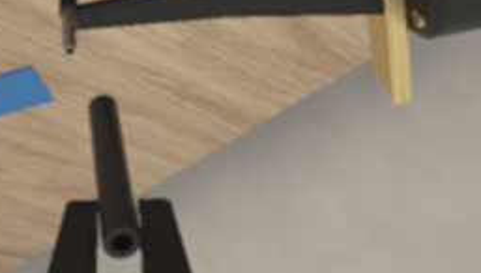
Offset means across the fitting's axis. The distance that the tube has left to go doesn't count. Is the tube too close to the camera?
No.
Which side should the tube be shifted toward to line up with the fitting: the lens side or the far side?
the lens side
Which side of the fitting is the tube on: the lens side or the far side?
the far side
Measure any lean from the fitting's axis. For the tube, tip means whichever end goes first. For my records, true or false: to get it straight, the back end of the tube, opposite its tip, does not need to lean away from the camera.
False
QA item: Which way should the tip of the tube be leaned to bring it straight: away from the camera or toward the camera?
The tip should be leaned 4° toward the camera.
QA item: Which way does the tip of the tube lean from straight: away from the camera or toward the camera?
The tip leans 4° away from the camera.
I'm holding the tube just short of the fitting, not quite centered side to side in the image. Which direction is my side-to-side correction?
Leftward.
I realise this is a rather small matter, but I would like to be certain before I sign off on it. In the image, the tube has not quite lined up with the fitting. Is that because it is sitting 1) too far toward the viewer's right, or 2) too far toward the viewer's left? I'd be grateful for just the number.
1
